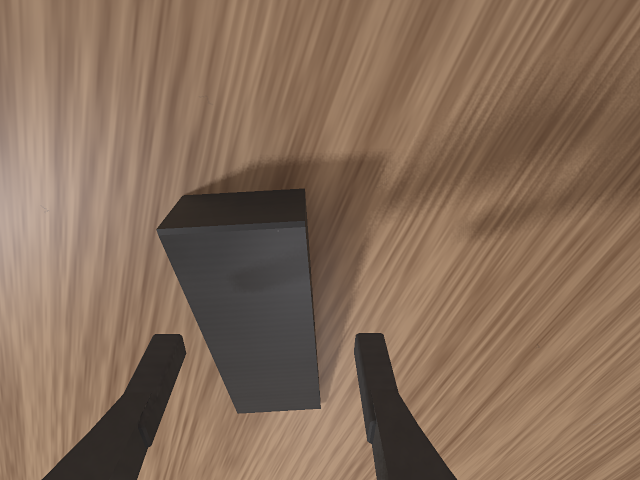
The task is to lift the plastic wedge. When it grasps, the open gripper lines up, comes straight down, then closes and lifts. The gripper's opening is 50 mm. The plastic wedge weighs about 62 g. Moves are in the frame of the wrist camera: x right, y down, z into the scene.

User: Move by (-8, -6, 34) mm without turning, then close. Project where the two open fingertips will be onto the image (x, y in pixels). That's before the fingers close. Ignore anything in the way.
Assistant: (199, 302) and (326, 302)

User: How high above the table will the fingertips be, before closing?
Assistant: 5 mm

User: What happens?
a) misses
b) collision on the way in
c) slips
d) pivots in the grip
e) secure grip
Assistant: e

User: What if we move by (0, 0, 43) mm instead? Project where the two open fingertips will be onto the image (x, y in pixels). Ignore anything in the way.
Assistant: (224, 313) and (344, 312)

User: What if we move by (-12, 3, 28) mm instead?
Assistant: (181, 328) and (315, 328)

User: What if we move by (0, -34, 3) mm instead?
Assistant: (188, 228) and (353, 230)

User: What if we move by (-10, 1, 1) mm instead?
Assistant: (154, 345) and (322, 343)
